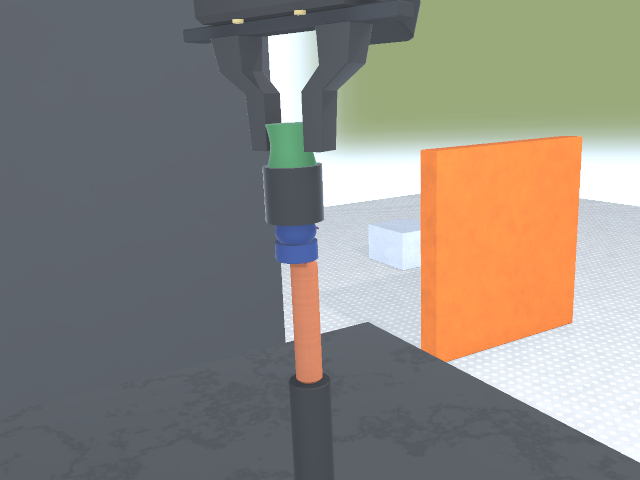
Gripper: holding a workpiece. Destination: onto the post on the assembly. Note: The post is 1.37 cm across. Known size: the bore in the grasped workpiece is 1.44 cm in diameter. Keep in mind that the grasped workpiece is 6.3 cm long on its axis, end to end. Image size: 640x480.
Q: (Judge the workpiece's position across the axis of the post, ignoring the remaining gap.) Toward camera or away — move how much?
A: 9.9 mm away from the camera.
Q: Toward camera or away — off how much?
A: 9.9 mm toward the camera.
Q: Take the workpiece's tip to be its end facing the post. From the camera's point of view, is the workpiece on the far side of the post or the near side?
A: The near side
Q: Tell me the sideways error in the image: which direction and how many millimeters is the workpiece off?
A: Left, 3.1 mm
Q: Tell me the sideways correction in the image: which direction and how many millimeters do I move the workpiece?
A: Right, 3.1 mm
